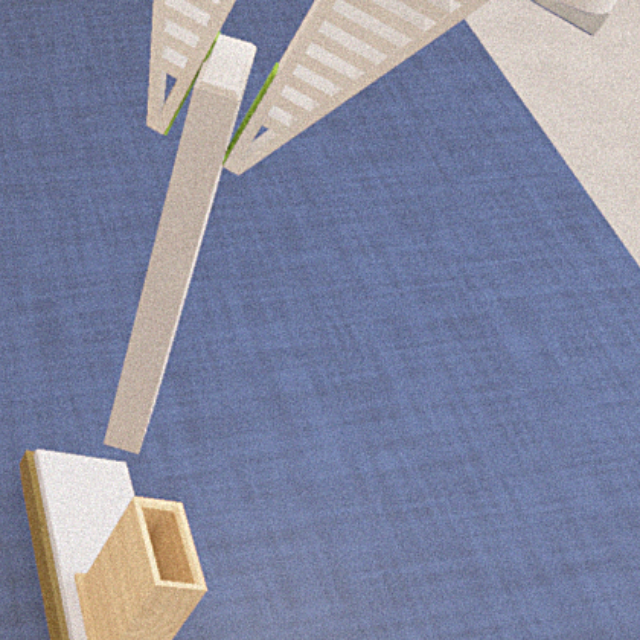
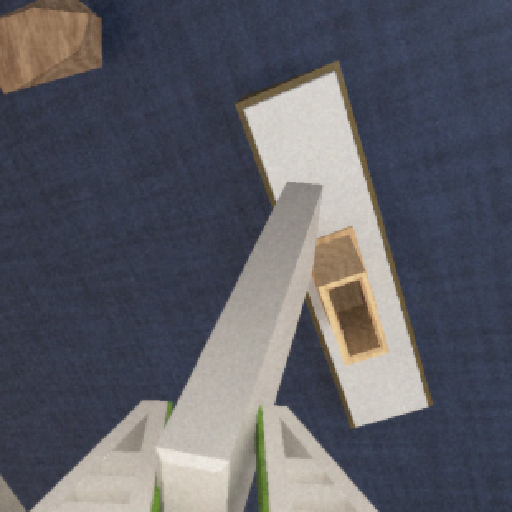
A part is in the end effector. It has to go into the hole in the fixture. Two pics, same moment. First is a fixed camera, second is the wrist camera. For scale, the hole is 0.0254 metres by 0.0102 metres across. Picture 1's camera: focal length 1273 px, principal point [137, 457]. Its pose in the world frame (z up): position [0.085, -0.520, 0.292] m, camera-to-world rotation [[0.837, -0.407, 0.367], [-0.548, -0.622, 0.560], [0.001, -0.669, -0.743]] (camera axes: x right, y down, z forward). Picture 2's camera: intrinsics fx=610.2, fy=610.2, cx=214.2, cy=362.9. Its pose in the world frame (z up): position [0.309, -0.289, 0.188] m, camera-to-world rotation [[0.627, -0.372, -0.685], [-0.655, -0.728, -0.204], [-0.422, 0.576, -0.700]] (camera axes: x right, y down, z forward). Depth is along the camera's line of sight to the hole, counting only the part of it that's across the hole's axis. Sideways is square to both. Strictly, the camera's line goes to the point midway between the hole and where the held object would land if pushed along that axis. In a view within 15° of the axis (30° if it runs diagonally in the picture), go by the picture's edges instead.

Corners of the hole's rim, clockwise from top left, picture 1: [142, 504], [175, 508], [196, 581], [162, 578]
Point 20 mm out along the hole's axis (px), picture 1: [201, 493]
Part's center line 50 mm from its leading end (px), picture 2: [269, 309]

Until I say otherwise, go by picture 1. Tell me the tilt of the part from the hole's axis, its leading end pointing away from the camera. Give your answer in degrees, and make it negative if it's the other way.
7.3

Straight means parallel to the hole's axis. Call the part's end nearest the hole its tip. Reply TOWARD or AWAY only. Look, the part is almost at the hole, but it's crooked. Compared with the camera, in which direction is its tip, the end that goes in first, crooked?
AWAY
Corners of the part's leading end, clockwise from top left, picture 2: [291, 184], [318, 187], [309, 263], [284, 259]
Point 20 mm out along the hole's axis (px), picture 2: [364, 350]

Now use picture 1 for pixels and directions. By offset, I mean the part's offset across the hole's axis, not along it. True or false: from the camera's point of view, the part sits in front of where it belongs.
False

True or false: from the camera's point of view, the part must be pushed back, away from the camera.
False
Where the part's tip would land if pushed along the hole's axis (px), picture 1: [121, 437]
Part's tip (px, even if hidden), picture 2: [301, 225]

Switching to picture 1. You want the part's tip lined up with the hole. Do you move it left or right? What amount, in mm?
Right, 26.3 mm

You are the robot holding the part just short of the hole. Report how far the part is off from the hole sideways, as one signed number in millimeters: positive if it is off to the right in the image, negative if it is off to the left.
-26.3 mm

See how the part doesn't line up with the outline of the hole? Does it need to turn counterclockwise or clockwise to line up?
counterclockwise

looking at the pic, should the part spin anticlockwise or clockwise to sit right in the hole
anticlockwise
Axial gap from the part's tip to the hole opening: 6.3 mm
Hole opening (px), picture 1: [169, 542]

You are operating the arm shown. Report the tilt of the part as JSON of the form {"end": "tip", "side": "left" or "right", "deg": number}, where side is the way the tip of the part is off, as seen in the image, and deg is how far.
{"end": "tip", "side": "right", "deg": 10.2}
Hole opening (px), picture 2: [354, 320]
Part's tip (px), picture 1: [130, 421]
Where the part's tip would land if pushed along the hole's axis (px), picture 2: [299, 218]

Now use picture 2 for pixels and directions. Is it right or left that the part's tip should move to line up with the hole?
Right

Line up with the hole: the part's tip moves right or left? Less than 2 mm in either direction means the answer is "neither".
Right
